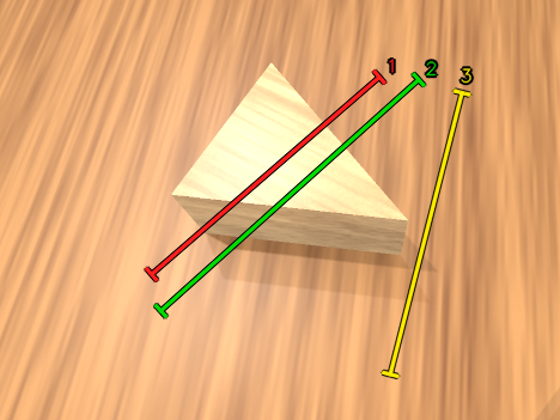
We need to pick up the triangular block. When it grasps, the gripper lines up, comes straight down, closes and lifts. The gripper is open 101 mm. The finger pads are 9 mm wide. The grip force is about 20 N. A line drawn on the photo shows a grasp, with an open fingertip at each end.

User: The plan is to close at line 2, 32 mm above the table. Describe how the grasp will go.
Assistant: It's held firmly, and lifts cleanly.
